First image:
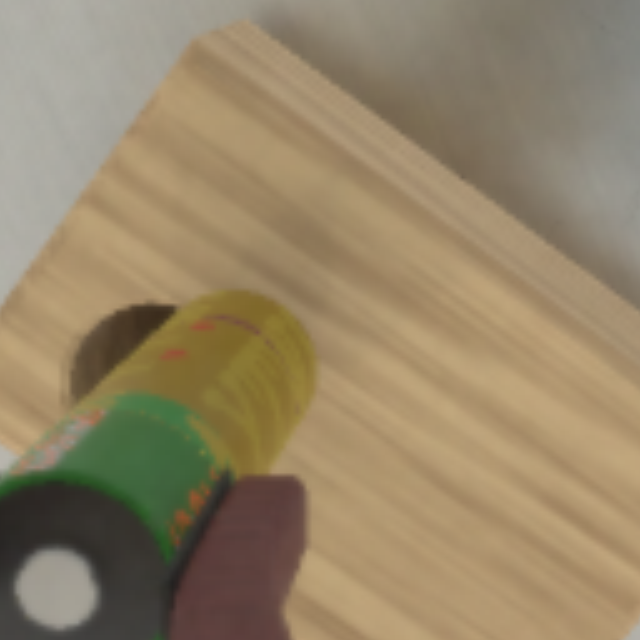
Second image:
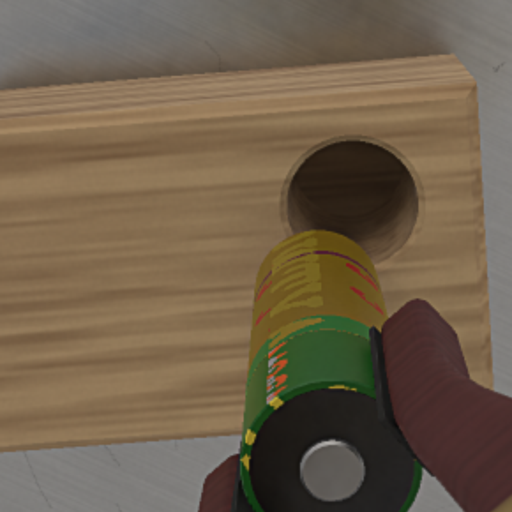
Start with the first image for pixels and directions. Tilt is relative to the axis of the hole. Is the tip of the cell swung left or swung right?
It's swung right.
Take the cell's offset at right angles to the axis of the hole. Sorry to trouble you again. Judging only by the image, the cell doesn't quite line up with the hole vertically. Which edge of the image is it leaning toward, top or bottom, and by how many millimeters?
Top, 4.4 mm
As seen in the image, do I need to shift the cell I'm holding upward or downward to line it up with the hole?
downward
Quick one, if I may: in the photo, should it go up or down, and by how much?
Down, 4.4 mm
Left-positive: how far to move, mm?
11.2 mm
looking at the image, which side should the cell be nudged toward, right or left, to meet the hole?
left
